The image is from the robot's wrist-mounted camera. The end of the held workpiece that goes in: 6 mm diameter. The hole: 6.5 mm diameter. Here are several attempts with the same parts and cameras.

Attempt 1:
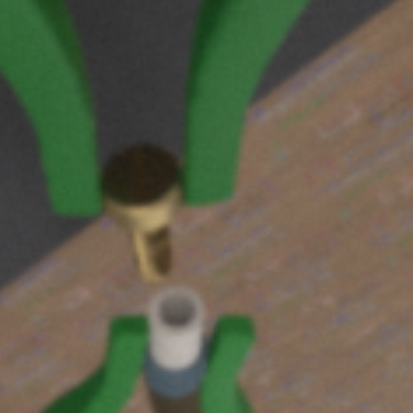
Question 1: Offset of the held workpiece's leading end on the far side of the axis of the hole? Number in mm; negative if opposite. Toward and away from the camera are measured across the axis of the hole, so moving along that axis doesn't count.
+3.2

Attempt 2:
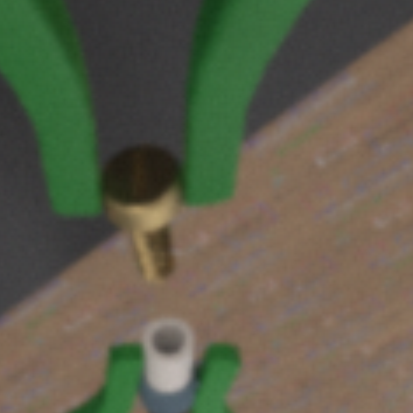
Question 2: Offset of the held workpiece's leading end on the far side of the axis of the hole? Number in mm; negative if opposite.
+0.7
